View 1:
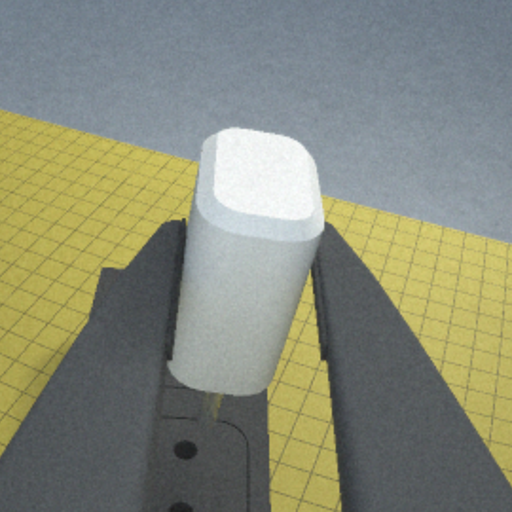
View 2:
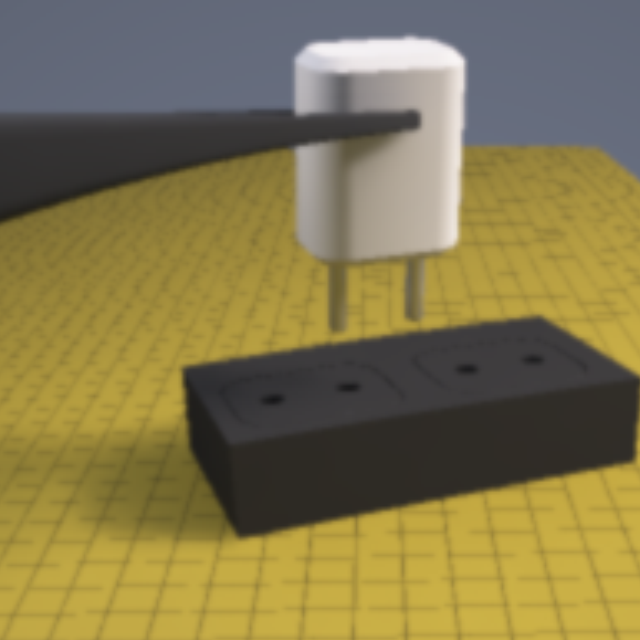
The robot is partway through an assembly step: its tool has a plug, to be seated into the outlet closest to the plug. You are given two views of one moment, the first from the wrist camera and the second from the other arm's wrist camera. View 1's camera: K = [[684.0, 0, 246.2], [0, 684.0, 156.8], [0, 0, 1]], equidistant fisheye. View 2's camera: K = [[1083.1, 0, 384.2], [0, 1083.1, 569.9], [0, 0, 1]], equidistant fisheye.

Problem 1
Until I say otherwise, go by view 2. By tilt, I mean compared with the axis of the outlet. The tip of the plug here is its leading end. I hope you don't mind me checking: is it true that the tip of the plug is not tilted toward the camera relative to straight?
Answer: Yes

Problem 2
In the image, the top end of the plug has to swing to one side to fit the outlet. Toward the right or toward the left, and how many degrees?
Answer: Toward the left, 2°

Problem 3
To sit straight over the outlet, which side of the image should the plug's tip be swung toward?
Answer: Right

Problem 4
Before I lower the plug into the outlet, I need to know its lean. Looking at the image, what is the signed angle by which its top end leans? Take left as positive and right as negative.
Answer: -2°

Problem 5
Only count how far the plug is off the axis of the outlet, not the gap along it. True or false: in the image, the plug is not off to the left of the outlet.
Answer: True

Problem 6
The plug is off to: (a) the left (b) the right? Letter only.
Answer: b

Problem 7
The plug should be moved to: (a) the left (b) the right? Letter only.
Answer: a
